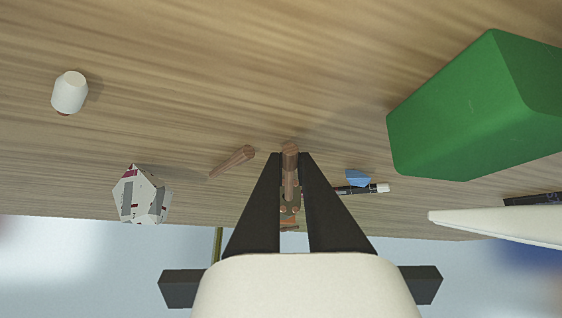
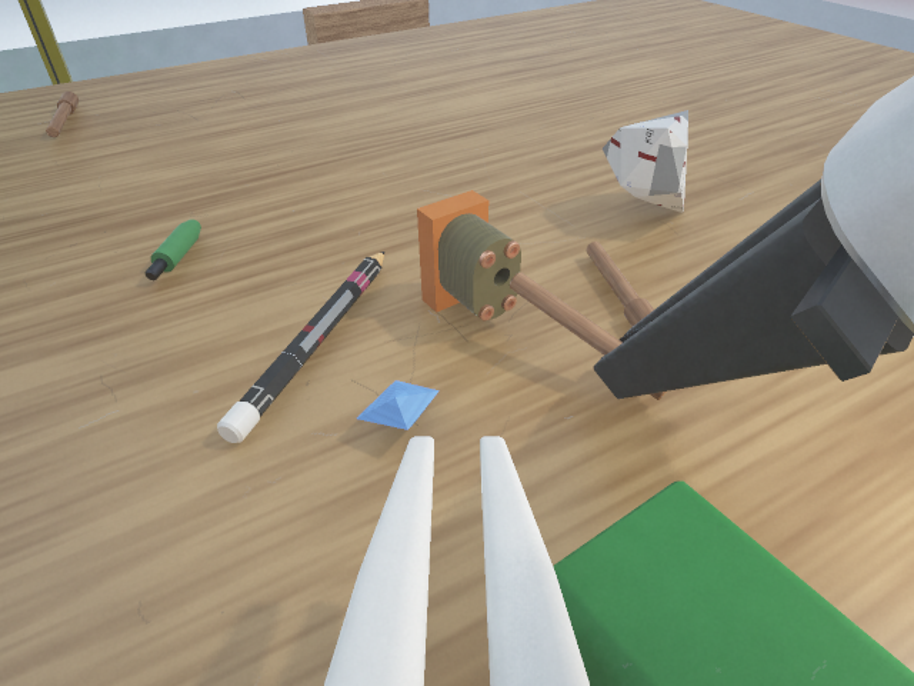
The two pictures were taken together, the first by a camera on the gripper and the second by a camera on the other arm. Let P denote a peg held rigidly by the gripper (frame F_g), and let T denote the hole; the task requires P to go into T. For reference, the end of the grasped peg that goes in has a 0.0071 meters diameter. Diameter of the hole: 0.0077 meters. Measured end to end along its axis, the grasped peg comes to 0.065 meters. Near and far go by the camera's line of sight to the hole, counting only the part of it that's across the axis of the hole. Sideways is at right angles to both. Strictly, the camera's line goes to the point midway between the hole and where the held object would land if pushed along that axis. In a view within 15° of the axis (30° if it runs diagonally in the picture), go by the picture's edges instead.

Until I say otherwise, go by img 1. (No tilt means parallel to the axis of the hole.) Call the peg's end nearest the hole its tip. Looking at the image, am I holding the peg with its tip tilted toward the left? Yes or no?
No

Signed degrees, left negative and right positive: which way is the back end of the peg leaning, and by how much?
-14°

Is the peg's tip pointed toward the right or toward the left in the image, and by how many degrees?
Toward the right, 14°

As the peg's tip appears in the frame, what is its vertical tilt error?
Tip tilted down

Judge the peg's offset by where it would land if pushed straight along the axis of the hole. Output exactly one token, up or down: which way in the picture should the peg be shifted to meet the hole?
up
